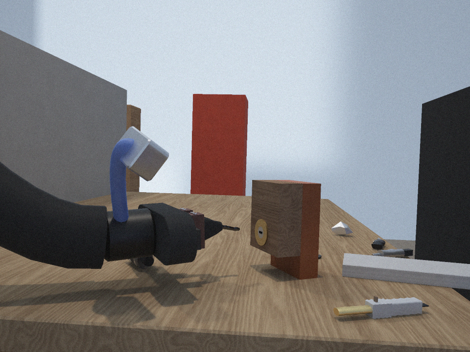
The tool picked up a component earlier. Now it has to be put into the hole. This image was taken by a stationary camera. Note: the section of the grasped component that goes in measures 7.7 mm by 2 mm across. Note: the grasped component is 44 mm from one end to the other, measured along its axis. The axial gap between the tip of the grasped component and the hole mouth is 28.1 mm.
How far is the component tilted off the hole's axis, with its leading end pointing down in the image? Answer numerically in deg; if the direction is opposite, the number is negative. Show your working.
Leading end at [239, 229]
20 mm back along its center line: [223, 226]
If it were straight, that would be at [222, 230]
The difference has a component of 3.3 px up in the image
At about 0.91 px/mm, that's 3.3 / 0.91 = 3.6 mm
Its rear end leans asin(3.6 / 20) = 10° that way, so its leading end points down in the image
=> 10
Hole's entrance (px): [260, 232]
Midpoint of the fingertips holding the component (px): [217, 225]
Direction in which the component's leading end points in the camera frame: [0.88, 0.20, 0.43]
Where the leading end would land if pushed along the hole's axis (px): [261, 228]
